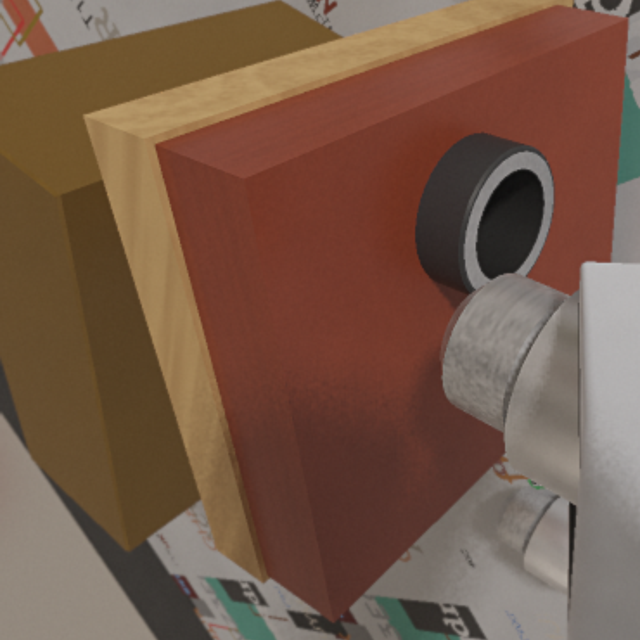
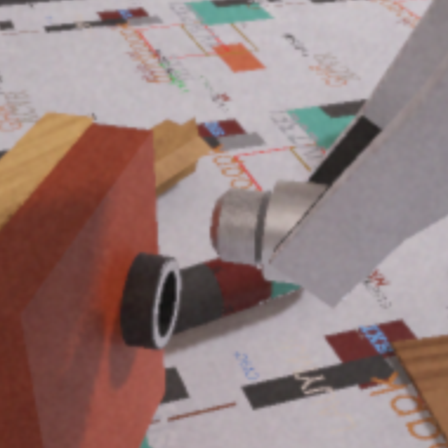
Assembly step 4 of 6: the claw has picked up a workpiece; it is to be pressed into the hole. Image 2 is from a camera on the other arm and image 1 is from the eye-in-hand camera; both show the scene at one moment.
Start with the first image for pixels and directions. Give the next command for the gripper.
Move the workpiece 15.6 mm up in the image and 21.1 mm farther from the camera. Then push it straight in.
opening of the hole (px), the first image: (511, 225)
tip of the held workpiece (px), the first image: (474, 333)
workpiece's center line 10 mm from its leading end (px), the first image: (540, 365)
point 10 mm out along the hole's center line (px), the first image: (566, 244)
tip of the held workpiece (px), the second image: (217, 222)
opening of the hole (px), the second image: (167, 304)
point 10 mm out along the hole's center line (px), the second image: (204, 309)
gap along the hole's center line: 13.3 mm
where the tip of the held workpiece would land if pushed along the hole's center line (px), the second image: (164, 215)
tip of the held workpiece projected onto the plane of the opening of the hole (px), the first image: (393, 298)
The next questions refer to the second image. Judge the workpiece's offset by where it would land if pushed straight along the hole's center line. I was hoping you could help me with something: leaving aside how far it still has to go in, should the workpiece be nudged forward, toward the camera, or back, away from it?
back
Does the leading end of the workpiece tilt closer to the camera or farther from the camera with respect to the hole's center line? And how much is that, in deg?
2 degrees farther
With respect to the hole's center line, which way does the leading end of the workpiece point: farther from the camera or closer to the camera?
farther
